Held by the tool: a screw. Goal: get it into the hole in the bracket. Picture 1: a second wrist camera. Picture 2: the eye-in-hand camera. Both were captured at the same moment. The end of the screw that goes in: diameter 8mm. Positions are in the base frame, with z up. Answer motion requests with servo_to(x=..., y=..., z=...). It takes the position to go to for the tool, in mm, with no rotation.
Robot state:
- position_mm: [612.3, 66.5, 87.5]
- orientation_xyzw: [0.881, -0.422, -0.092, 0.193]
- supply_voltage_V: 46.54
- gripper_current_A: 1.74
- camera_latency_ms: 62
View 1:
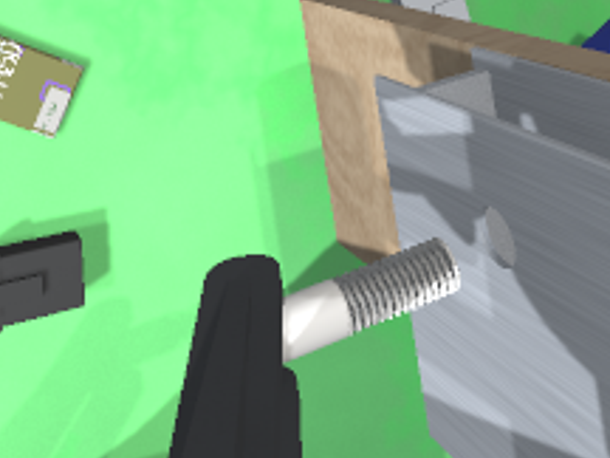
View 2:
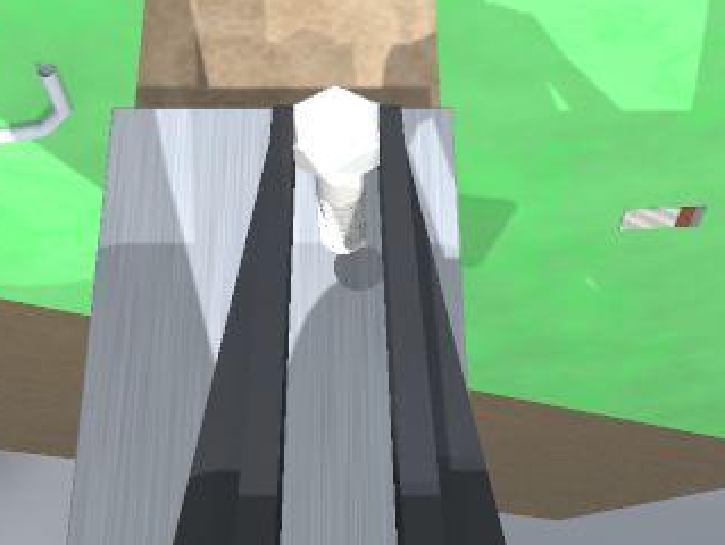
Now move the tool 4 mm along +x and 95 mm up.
servo_to(x=616.3, y=66.5, z=182.5)
